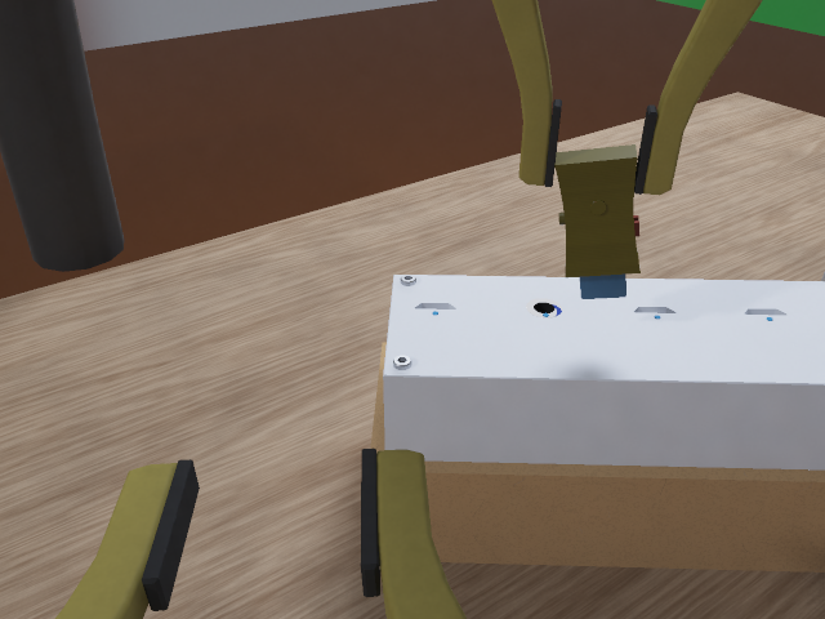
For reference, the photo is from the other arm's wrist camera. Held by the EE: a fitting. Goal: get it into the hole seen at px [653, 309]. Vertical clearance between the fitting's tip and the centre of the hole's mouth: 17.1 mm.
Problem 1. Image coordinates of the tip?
(603, 295)
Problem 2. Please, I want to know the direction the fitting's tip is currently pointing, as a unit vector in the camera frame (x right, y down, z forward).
[0.19, 0.82, 0.54]
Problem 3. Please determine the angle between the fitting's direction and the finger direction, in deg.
11°
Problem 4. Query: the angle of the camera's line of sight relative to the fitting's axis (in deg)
56°
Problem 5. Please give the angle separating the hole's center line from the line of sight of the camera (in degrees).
59°
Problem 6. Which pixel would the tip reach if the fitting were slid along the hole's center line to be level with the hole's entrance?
(596, 341)
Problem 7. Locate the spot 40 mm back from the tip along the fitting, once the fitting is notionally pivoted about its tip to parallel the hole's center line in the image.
(623, 172)
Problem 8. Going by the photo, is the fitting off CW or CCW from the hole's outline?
It's off 9° CW.
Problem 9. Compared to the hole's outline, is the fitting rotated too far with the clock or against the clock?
with
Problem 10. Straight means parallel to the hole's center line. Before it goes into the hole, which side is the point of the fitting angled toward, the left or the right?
It's angled toward the right.
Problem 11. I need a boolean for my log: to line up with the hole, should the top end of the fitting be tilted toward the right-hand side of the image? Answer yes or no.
yes
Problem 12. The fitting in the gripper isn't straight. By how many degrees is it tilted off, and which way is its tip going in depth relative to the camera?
4°, tip away from the camera
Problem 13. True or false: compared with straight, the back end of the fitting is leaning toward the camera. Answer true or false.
true
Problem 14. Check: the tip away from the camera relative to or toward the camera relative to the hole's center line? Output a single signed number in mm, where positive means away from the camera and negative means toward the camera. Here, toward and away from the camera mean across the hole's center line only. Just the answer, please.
-24.7
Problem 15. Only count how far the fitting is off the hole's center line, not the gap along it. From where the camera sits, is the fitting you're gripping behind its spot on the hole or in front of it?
In front
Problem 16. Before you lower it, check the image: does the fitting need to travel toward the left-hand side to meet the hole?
No
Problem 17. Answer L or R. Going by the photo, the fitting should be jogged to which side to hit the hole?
R
